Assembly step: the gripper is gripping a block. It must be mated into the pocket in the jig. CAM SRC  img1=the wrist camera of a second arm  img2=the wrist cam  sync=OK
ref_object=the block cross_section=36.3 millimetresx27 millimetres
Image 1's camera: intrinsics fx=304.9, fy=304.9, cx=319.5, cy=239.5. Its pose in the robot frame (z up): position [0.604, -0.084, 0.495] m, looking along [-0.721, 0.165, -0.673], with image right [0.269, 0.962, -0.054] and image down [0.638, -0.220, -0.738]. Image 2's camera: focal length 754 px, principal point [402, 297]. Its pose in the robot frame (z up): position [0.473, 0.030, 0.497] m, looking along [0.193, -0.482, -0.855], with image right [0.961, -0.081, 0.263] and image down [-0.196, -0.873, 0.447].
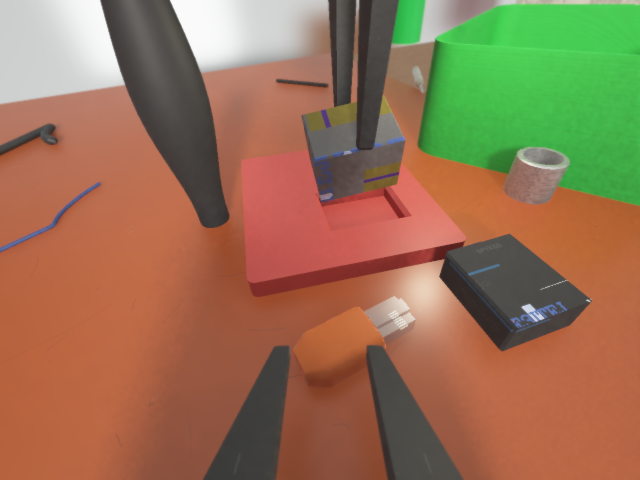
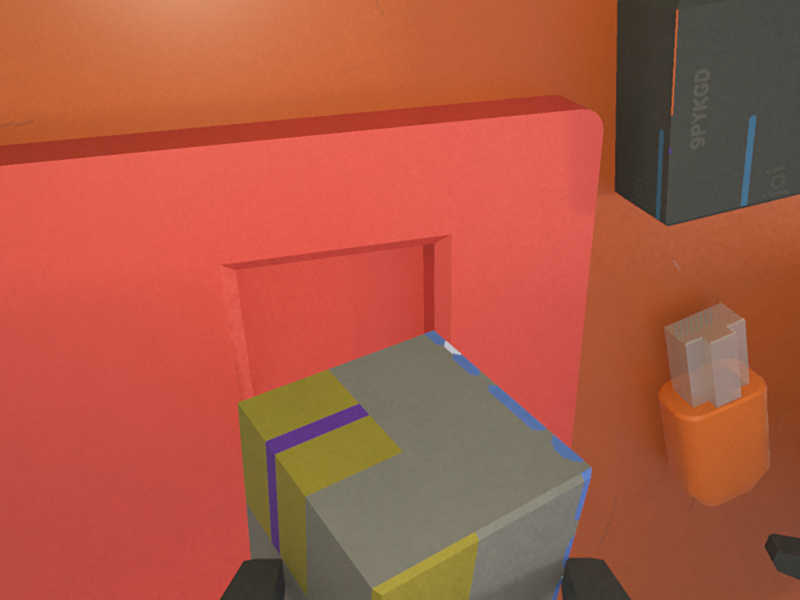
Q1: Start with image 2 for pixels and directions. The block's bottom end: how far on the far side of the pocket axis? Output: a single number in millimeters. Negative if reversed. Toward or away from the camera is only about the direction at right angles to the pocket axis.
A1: 2.2
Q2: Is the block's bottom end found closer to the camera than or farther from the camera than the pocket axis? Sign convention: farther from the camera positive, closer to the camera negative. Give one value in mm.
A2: 2.2
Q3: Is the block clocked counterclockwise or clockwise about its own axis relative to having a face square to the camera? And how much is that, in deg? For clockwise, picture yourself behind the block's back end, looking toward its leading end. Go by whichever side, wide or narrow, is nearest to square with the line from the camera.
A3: clockwise, 26 degrees
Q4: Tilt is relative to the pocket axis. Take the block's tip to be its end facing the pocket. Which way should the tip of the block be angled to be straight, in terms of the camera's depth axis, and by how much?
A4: Away from the camera, 11°
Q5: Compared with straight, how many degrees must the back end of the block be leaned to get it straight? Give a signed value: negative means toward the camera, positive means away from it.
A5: -11°
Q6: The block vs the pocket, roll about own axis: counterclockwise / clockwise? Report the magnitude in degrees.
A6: clockwise, 2 degrees
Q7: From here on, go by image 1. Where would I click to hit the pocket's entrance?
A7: [360, 204]
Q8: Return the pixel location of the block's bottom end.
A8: [351, 172]
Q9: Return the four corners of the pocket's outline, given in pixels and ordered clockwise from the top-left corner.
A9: [318, 195], [384, 184], [406, 214], [330, 228]
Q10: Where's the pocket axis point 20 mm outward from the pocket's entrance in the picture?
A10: [361, 169]
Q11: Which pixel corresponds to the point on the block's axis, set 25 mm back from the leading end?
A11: [350, 133]
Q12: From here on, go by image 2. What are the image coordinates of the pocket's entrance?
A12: [348, 375]
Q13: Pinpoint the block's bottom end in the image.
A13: [338, 467]
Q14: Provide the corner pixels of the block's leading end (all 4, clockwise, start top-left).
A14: [240, 401], [426, 333], [409, 515], [256, 593]
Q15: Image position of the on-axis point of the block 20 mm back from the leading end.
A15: [426, 577]
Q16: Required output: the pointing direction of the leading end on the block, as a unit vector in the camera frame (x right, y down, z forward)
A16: [-0.56, -0.49, 0.67]
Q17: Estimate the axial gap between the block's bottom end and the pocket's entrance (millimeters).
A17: 16.3 mm
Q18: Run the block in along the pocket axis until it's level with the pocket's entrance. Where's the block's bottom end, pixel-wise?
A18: [318, 398]
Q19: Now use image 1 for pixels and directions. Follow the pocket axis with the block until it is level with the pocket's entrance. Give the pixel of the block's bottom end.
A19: [351, 200]
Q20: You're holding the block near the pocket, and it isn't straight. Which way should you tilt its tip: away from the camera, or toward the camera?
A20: toward
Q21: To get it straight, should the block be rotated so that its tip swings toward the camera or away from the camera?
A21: Toward the camera
